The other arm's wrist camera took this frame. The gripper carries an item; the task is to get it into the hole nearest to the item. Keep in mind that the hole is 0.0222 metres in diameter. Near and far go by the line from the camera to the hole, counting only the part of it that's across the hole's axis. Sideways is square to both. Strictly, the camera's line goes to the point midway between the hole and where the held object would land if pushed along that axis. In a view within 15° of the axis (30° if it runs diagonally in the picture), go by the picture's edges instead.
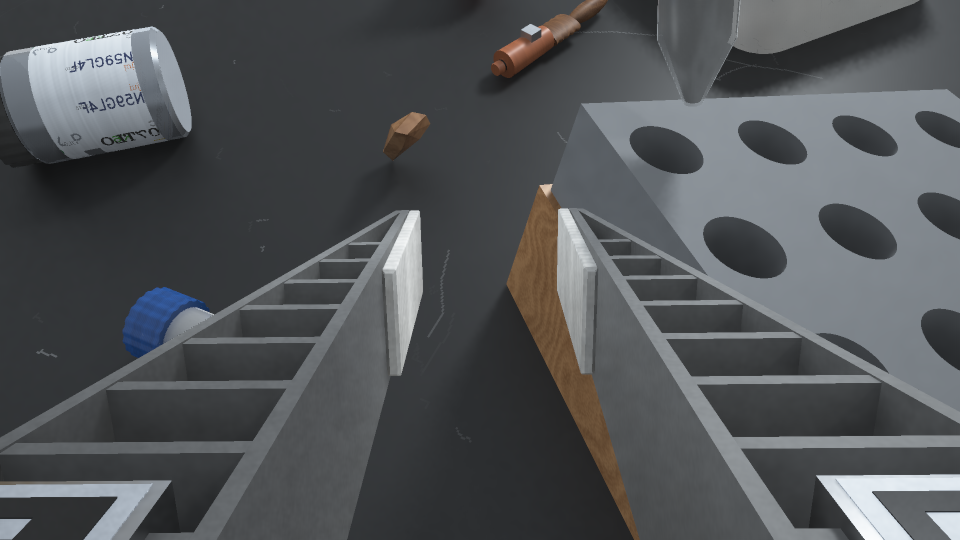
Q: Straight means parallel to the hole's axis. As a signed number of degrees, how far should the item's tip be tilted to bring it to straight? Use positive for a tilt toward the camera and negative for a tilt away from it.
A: -2°

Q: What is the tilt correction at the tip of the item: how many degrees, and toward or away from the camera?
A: 2° away from the camera

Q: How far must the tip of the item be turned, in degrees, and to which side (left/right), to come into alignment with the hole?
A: 21 degrees, left

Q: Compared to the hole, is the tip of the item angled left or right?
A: Right.

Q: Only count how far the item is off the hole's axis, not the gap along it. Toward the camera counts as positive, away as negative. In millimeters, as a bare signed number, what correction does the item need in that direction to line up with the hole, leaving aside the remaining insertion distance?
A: 7.8

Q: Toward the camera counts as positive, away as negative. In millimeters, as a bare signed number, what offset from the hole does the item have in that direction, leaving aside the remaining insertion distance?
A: -7.8

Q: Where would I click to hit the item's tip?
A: (692, 102)

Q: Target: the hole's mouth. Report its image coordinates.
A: (666, 149)

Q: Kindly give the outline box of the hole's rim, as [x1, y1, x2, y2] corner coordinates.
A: [629, 126, 703, 174]

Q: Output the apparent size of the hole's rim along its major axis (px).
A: 78 px

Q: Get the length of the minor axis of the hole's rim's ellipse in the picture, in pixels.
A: 40 px

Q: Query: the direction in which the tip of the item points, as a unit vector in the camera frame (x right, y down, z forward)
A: [0.11, 0.81, 0.57]

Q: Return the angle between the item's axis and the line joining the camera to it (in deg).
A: 67 degrees

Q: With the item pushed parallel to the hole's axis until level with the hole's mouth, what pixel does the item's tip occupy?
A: (675, 138)

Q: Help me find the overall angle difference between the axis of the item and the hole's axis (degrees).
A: 21 degrees
